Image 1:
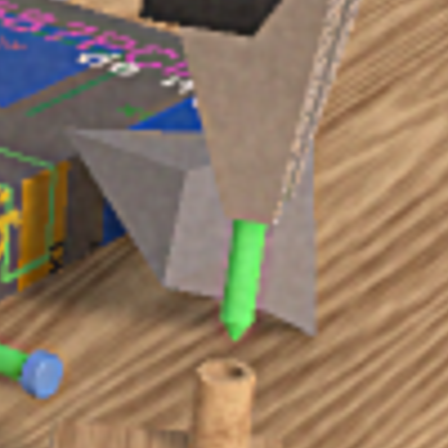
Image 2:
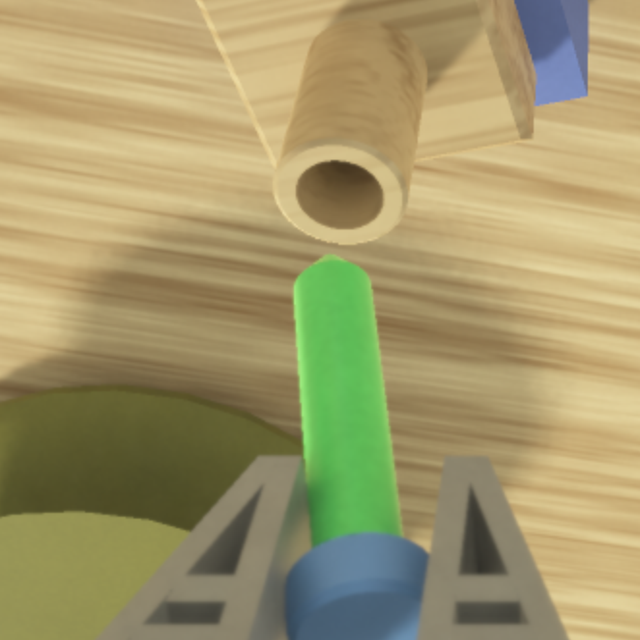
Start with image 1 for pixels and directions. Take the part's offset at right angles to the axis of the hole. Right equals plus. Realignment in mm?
-1 mm
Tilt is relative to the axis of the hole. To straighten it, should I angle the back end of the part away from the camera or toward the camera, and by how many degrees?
Toward the camera, 11 degrees
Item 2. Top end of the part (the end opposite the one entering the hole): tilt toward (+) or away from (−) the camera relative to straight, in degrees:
-11°
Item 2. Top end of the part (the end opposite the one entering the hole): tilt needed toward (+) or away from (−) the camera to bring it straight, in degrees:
11°
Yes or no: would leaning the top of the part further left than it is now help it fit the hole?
yes
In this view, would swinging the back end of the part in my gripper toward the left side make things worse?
No
